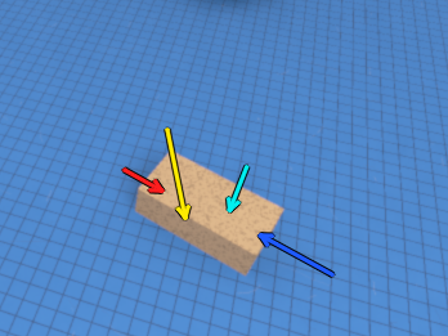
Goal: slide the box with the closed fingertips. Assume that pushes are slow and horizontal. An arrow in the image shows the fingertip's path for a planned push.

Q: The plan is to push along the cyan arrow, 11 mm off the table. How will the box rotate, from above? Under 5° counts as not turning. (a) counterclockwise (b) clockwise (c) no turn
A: b
